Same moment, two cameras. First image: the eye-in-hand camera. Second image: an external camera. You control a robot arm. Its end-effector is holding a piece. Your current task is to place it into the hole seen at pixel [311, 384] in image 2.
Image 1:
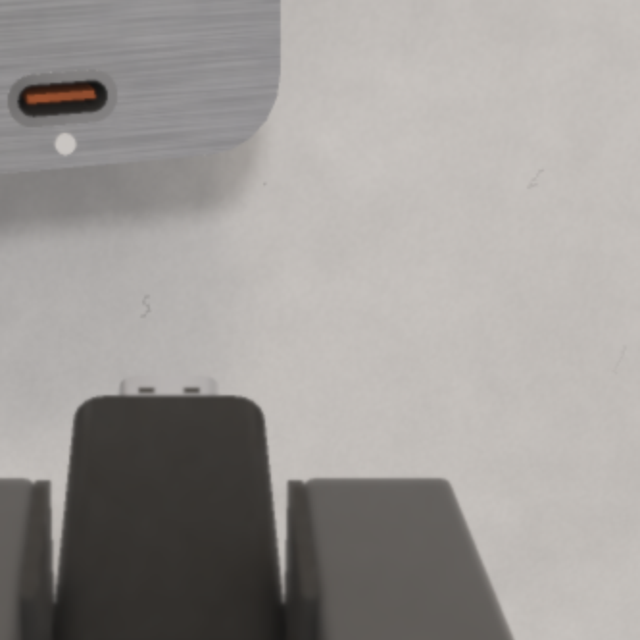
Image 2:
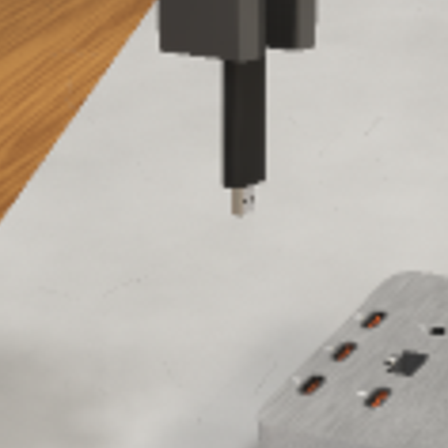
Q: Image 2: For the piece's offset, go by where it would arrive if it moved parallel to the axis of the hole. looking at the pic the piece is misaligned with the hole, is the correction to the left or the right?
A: to the right

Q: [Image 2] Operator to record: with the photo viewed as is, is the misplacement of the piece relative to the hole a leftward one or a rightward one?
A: Leftward

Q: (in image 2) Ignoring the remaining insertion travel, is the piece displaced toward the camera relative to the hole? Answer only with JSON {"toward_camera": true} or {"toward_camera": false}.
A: {"toward_camera": false}

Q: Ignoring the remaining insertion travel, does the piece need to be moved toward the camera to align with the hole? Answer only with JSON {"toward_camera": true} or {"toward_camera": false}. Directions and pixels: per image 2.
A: {"toward_camera": true}

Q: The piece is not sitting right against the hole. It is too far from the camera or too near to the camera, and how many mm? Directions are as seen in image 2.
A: Too far from the camera, by 7.5 mm.

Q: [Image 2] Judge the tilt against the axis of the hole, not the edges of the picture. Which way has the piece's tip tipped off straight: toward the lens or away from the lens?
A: Toward the lens, by 13°.

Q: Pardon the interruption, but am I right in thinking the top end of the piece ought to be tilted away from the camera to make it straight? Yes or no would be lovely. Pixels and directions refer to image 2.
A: No

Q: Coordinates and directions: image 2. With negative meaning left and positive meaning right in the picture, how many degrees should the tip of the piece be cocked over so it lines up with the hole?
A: 6°

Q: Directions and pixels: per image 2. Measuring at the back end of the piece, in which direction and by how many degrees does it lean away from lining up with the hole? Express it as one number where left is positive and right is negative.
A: -6°
